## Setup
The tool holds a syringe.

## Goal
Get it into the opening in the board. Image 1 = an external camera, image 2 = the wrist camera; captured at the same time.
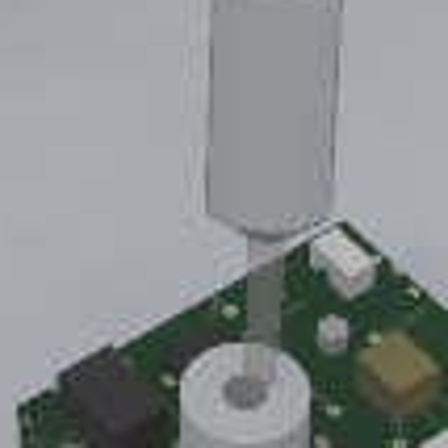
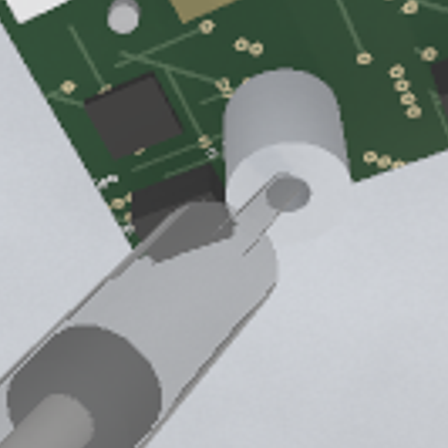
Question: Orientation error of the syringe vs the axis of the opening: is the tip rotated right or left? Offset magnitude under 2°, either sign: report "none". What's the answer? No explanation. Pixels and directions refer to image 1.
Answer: none
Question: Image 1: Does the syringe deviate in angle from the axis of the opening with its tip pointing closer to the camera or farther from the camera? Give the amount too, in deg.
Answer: 24.3° closer
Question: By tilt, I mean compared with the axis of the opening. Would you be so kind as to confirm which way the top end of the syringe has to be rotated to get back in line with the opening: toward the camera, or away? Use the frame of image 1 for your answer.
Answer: Toward
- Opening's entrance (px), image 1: (245, 392)
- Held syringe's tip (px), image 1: (260, 380)
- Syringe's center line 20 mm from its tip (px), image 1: (268, 192)
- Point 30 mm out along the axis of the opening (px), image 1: (250, 180)
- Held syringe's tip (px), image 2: (285, 185)
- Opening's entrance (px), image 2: (288, 194)
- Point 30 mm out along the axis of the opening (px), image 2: (307, 378)
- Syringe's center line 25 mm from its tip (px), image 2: (187, 289)
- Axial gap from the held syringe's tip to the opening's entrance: 0.8 mm
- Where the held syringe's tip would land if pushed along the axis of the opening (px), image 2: (284, 181)
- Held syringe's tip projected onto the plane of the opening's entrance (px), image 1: (260, 385)
